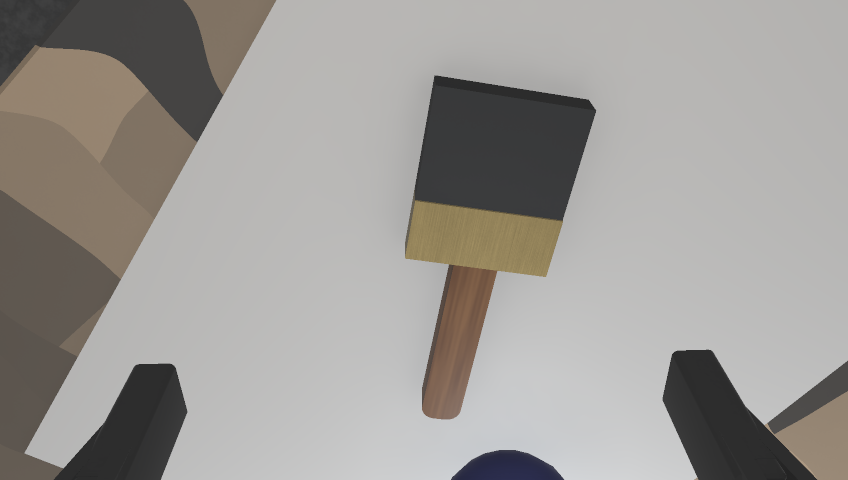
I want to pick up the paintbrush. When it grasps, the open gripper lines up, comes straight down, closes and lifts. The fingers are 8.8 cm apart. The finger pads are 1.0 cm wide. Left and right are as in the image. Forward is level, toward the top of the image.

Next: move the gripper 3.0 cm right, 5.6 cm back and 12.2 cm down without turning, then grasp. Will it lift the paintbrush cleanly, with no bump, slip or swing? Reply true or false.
false

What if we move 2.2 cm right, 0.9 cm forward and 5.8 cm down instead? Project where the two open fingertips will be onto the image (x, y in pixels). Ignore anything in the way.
(332, 198) and (683, 190)

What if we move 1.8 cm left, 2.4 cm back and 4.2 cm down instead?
(175, 345) and (523, 336)

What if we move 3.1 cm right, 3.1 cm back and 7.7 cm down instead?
(379, 289) and (667, 281)
